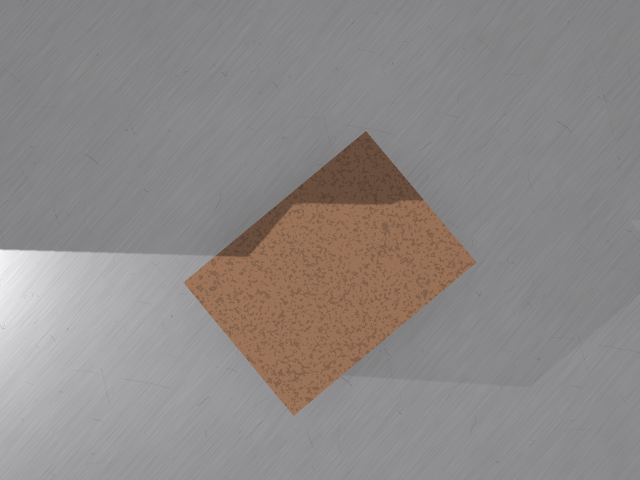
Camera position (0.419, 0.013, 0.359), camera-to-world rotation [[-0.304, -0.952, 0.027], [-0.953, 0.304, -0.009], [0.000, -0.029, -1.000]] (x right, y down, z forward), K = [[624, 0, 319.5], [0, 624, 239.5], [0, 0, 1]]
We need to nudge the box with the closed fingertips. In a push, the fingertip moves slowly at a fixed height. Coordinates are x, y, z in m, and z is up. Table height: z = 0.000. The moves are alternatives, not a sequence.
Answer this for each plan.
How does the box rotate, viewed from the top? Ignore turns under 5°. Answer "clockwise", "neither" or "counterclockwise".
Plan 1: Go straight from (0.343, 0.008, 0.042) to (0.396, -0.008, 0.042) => counterclockwise
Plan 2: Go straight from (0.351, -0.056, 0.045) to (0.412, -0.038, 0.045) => counterclockwise
